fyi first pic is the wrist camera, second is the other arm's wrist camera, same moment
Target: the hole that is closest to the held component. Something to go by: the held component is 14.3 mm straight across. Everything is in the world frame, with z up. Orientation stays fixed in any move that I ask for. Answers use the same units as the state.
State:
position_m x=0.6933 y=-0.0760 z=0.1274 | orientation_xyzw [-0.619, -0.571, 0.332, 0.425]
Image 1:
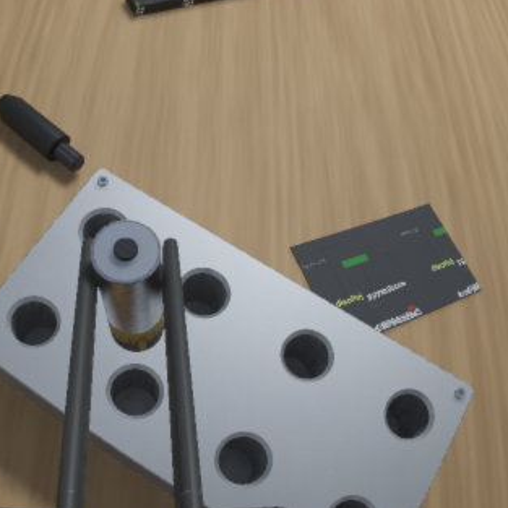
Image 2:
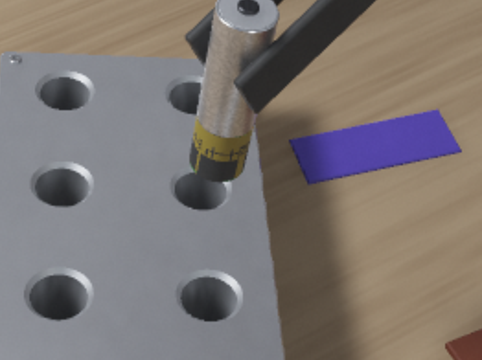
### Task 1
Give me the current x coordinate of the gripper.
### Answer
0.6933 m
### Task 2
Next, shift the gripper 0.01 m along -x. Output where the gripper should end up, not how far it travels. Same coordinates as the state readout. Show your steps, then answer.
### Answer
Now at x=0.6933 y=-0.0760 z=0.1274
Move by x=-0.0100 y=0.0000 z=0.0000
x: 0.6933 - 0.0100 = 0.6833
y: -0.0760 + 0.0000 = -0.0760
z: 0.1274 + 0.0000 = 0.1274
Answer: x=0.6833 y=-0.0760 z=0.1274
